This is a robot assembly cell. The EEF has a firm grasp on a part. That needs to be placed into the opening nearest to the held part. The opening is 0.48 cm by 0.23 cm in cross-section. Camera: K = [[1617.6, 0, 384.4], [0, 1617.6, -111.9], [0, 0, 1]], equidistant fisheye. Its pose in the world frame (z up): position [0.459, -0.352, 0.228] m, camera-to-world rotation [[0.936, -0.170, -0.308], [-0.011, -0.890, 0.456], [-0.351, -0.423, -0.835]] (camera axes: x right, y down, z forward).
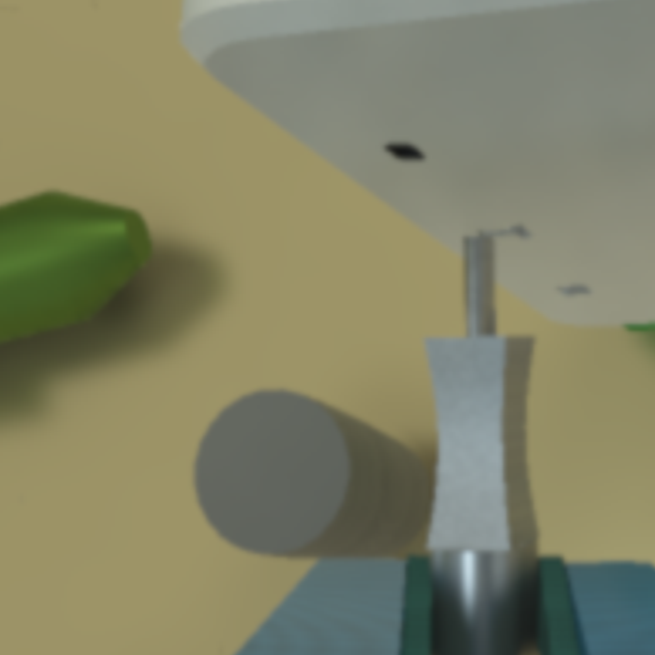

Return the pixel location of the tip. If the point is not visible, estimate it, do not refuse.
[478, 236]
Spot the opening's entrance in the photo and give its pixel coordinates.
[405, 152]
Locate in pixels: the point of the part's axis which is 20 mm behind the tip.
[483, 479]
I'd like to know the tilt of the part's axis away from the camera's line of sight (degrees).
86
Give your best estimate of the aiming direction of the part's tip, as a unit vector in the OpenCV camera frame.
[-0.02, -0.96, 0.27]
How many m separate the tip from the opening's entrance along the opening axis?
0.0065 m
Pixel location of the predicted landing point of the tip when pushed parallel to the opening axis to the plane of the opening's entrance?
[479, 161]
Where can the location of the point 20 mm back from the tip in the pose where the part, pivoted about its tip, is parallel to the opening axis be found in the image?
[475, 479]
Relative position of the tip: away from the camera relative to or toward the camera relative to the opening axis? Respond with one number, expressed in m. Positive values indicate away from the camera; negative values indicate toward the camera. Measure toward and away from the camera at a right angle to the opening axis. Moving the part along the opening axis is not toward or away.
0.0022
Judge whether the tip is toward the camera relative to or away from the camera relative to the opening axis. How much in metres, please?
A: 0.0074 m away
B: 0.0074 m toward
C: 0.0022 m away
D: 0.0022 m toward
C
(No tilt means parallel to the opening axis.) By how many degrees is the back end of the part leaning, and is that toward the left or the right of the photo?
2°, toward the right.
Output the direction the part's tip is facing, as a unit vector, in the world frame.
[0.06, 0.98, 0.18]
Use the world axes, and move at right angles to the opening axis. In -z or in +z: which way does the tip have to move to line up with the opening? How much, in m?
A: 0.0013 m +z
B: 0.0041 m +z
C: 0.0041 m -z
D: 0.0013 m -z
B
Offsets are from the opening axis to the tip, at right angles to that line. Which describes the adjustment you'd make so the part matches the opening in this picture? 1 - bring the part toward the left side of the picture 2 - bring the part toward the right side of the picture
1
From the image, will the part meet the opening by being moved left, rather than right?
Yes
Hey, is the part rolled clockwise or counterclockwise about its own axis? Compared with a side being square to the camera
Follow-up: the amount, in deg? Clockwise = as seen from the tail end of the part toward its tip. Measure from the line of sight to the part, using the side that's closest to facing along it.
Hard to tell from this view: somewhere between 12° counterclockwise and 43° counterclockwise. A closer look or another angle would help.
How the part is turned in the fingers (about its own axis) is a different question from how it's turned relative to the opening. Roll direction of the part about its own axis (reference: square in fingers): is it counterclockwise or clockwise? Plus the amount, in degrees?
Unclear from this view: somewhere between 3° counterclockwise and 34° counterclockwise. A closer look or another angle would help.
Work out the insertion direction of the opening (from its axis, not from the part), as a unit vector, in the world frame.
[0.04, 1.00, 0.00]
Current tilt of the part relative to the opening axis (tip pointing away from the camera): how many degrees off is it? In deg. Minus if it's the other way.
-10
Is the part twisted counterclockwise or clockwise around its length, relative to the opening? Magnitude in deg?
Hard to tell from this view: probably between 26° clockwise and 5° counterclockwise. A closer look or another angle would help.
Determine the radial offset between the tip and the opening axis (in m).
0.0065
